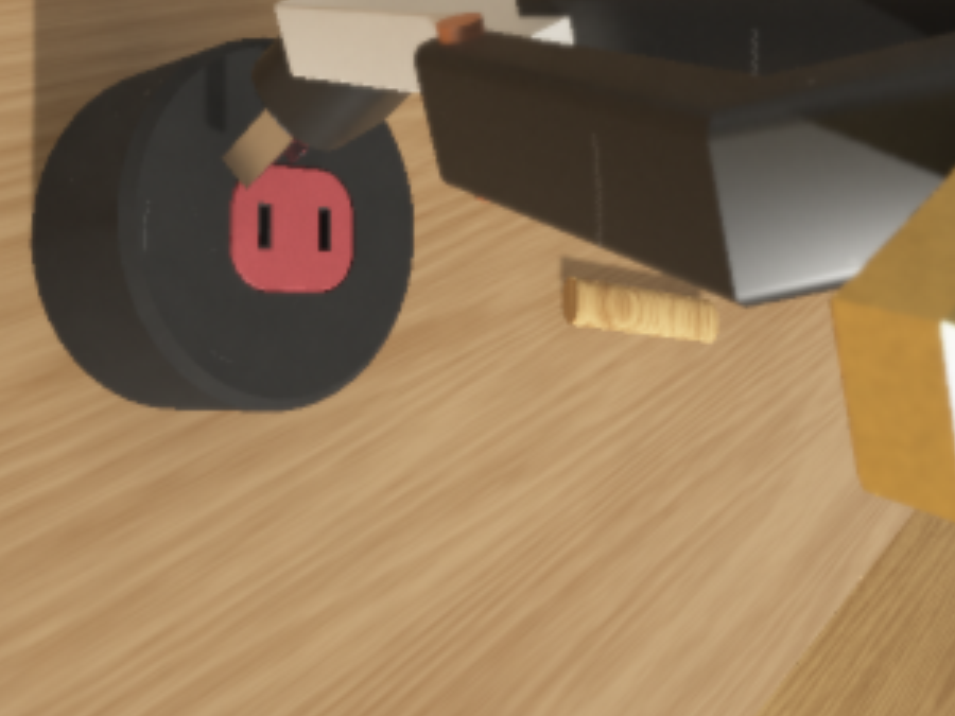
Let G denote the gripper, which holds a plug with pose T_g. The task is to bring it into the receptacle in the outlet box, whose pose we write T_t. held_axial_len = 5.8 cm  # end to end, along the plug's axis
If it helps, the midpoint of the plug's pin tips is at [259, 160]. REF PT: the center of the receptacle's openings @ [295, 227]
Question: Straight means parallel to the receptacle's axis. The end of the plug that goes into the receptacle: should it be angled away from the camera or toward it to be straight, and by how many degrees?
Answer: Away from the camera, 7°

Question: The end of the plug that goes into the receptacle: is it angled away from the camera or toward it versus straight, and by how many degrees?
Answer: Toward the camera, 7°

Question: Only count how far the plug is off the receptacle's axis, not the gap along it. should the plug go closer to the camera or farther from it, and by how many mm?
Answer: farther from the camera, 8.0 mm

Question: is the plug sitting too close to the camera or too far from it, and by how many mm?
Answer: too close to the camera, 8.0 mm

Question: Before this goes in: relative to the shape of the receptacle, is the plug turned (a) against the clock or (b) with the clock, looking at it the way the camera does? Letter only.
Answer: a

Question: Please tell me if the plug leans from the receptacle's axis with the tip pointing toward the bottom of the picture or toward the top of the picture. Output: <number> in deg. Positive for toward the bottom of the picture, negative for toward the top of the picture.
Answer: 27
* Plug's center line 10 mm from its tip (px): [293, 124]
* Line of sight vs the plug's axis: 51 degrees
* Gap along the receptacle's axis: 3.7 mm
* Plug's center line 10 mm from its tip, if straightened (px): [297, 152]
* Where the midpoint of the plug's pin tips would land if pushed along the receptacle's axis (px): [245, 163]
